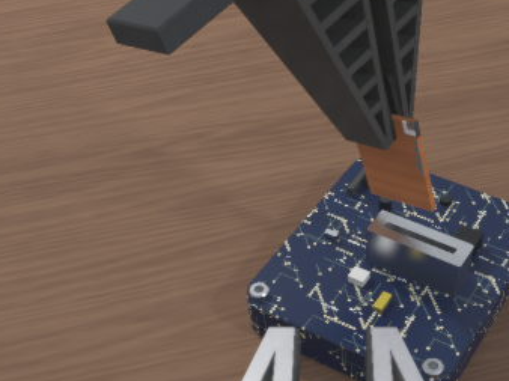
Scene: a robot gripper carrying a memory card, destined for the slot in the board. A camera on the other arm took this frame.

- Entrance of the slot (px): (420, 237)
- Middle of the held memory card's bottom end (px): (402, 200)
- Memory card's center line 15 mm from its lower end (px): (393, 162)
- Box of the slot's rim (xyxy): [383, 221, 457, 254]
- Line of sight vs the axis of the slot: 46°
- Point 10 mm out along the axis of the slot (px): (422, 213)
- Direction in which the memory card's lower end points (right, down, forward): [0.25, 0.61, 0.75]
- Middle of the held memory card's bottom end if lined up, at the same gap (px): (422, 220)
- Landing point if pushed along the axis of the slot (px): (401, 218)
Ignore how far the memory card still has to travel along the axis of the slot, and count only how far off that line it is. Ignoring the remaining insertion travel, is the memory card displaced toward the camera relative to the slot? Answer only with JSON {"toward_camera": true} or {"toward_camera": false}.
{"toward_camera": false}
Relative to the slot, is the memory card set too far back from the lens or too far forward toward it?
Too far back from the lens, 8 mm.
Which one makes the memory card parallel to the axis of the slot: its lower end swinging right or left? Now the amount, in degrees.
15° left
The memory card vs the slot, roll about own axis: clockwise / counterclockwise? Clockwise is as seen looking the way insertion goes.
Clockwise
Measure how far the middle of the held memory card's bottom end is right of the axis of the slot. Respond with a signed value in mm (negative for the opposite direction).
-7
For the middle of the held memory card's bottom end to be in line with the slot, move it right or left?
Right
